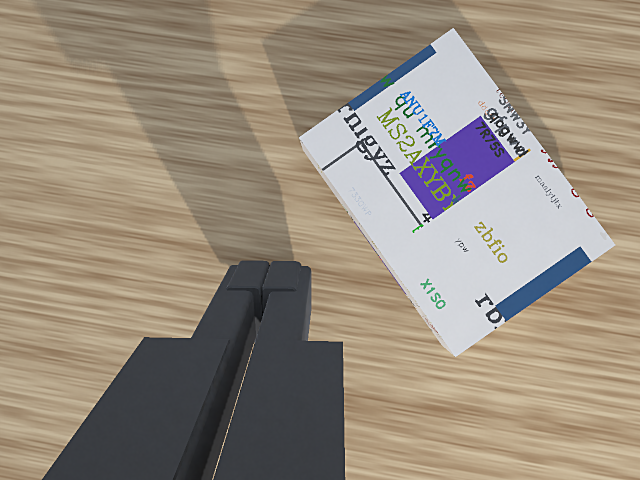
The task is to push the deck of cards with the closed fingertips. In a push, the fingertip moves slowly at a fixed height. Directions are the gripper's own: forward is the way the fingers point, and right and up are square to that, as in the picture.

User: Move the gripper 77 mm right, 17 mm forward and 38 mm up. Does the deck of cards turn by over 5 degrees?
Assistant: No.

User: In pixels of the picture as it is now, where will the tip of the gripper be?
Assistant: (478, 177)

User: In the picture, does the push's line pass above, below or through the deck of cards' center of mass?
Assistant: Through it

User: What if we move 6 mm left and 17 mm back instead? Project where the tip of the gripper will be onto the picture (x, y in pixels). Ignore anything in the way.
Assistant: (246, 310)

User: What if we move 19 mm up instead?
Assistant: (268, 240)

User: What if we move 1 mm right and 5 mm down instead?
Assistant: (274, 298)

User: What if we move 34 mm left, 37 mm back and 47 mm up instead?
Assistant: (108, 190)
